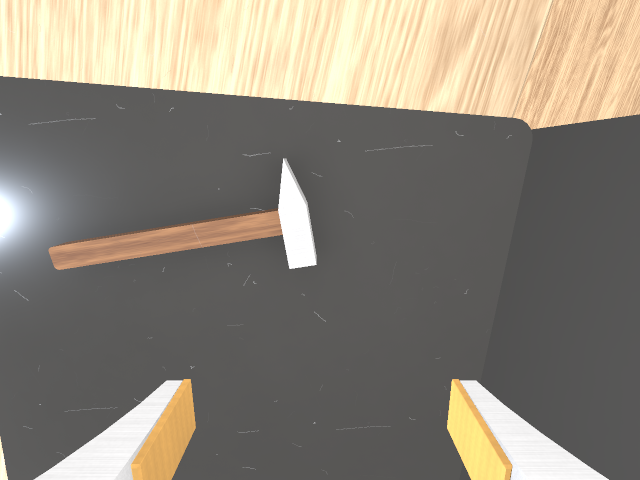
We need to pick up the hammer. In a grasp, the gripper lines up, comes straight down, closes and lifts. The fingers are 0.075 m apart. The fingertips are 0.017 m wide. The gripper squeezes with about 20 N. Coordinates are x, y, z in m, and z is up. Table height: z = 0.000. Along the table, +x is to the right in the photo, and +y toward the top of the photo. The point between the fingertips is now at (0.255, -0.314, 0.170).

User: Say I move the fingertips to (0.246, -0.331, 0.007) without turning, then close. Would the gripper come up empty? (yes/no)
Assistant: yes

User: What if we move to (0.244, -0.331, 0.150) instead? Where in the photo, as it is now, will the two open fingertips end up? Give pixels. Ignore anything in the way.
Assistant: (187, 403) and (392, 403)
